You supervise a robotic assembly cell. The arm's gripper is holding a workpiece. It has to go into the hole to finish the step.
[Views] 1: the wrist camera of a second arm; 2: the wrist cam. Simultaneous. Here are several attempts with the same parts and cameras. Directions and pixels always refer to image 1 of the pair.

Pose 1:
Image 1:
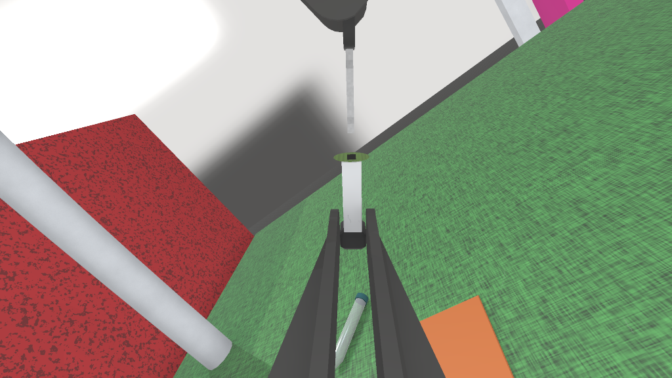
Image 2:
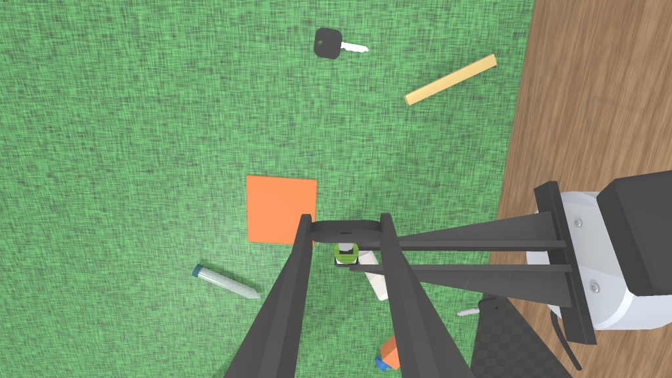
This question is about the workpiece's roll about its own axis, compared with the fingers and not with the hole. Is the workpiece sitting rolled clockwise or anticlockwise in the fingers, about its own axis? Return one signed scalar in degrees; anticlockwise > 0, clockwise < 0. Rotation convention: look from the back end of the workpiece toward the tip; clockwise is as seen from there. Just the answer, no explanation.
0

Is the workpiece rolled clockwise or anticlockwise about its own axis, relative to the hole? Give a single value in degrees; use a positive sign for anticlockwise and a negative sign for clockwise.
0

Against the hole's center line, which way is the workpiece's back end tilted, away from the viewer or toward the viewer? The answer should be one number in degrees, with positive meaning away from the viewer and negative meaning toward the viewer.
0

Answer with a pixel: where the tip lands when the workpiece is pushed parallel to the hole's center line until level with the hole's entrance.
[351, 156]

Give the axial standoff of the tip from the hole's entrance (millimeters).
8.3

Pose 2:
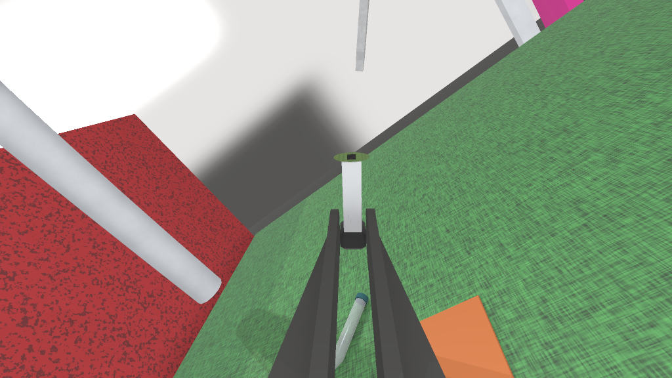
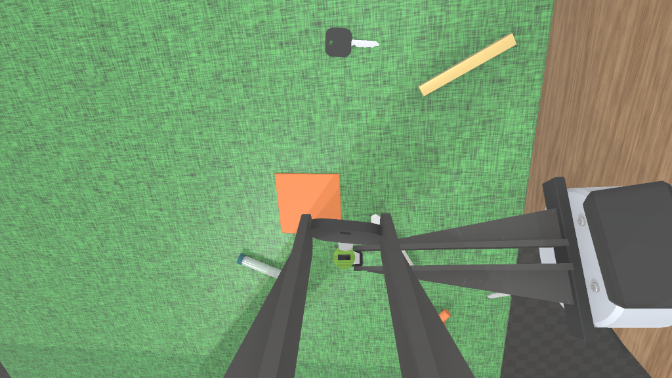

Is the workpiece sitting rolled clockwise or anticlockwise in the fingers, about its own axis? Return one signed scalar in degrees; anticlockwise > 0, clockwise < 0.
-6

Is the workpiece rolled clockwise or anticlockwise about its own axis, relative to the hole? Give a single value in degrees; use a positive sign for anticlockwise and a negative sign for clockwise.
-6

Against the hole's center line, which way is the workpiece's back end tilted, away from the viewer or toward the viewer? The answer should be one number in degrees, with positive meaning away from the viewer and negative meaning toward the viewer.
-9

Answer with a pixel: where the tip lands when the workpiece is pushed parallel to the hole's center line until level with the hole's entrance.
[360, 161]

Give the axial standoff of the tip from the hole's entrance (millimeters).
27.3

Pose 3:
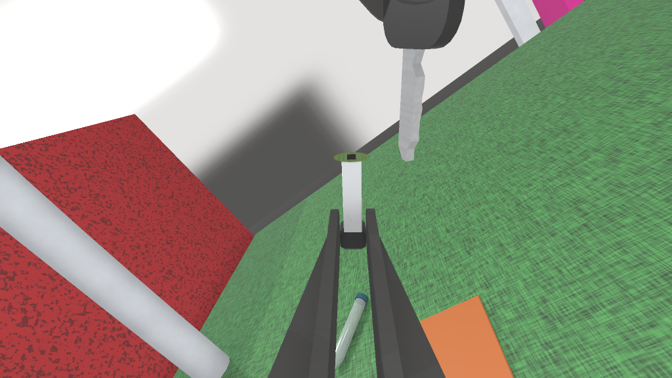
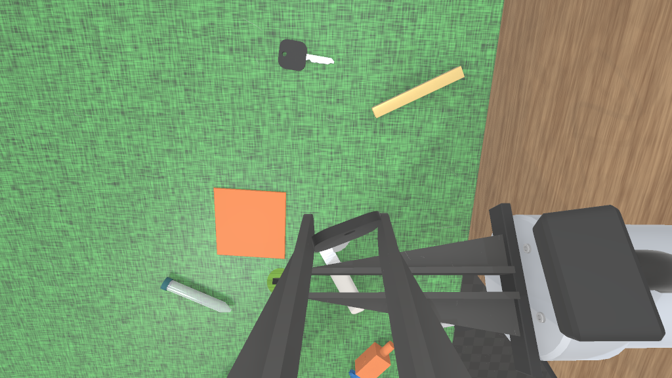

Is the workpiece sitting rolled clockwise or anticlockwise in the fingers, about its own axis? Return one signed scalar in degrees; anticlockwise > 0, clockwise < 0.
21

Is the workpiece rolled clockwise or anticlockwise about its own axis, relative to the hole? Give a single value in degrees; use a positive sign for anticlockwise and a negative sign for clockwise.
21

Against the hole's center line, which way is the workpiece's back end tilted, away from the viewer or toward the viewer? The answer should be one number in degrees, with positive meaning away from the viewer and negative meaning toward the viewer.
-5

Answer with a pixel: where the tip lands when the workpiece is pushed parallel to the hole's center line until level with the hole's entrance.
[406, 184]

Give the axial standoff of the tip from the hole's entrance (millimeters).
6.5

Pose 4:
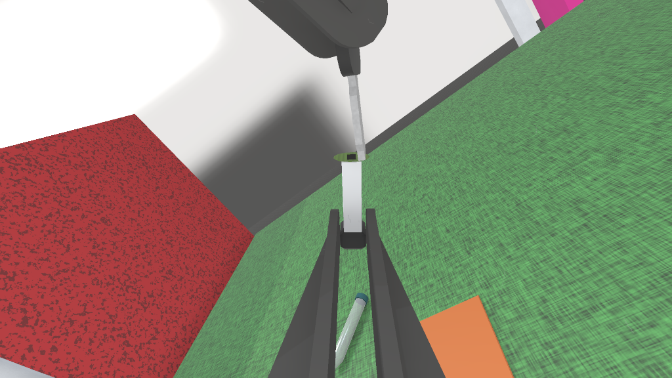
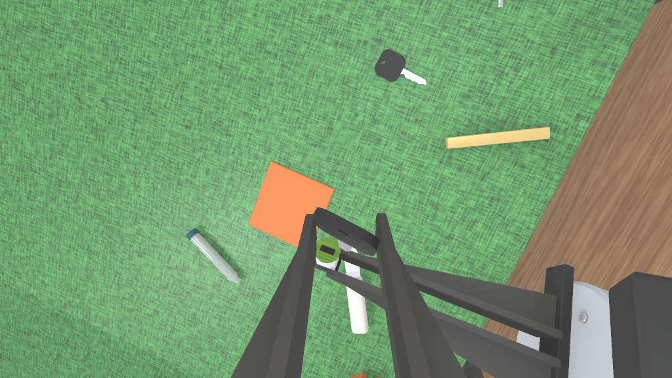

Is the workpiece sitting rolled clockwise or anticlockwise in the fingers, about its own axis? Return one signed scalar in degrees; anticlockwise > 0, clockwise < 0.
-29

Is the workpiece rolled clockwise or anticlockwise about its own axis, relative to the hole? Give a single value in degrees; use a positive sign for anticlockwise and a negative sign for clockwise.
-8

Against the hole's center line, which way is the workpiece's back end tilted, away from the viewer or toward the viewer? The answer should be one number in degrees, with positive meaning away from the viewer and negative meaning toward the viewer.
1

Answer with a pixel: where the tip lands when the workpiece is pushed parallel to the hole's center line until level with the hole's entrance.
[362, 163]

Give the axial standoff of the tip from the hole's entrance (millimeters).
1.2

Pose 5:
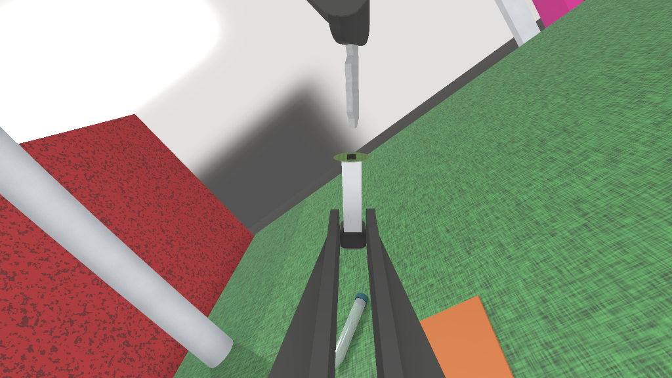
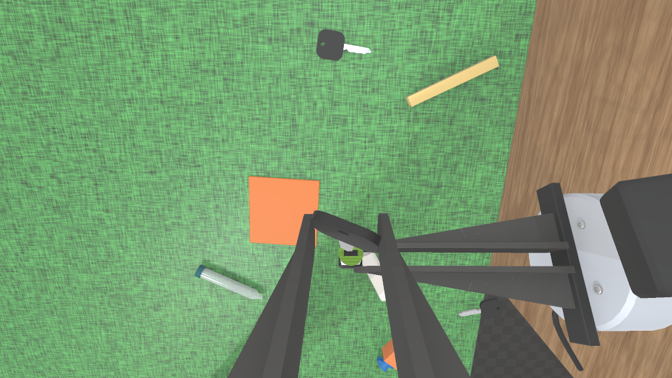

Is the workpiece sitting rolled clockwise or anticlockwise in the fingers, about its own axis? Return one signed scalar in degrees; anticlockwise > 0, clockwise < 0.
-23

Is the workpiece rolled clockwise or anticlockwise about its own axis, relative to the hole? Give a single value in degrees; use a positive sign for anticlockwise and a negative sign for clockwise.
-23

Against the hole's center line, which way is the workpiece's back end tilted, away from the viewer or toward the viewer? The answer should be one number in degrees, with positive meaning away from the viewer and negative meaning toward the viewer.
1

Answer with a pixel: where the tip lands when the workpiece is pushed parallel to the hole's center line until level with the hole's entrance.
[353, 155]

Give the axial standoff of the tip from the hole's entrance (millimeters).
9.6

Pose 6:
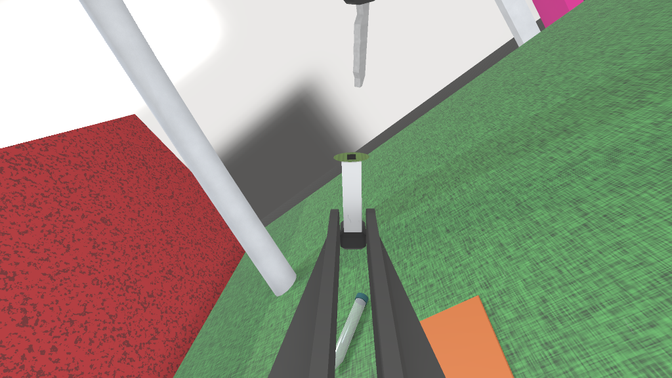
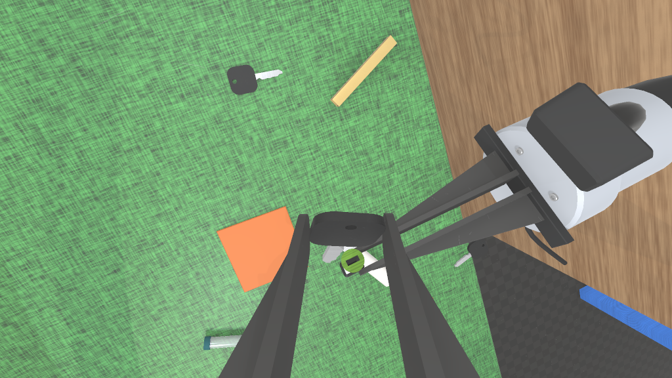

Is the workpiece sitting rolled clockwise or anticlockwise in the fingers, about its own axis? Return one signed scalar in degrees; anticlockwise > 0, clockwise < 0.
1

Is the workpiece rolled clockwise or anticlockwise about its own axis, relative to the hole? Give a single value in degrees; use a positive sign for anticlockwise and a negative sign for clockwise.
-25

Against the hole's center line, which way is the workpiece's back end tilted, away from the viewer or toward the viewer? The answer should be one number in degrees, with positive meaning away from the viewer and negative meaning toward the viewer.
-15

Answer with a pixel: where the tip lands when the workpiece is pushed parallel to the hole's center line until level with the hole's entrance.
[358, 148]

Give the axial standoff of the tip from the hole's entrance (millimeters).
22.1
